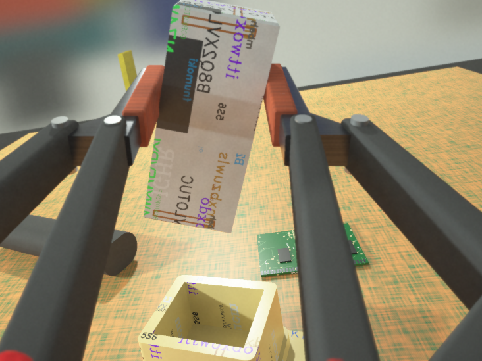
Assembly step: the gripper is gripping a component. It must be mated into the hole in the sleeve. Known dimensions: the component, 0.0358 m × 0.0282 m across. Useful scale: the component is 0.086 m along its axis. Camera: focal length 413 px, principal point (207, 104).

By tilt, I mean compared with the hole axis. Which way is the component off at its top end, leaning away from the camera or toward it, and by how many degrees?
Toward the camera, 11°
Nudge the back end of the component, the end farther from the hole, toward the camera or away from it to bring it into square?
Away from it
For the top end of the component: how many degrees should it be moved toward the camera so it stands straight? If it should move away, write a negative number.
-11°
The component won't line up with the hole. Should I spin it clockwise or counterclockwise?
Spin it 17° clockwise.
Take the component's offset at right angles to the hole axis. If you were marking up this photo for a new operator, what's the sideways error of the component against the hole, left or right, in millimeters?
Right, 0.9 mm
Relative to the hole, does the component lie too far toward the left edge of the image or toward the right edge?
It lies too far toward the right edge.
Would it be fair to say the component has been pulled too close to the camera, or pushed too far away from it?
pushed
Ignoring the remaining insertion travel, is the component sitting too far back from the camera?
Yes.
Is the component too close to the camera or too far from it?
Too far
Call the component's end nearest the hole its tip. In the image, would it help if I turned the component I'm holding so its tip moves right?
Yes
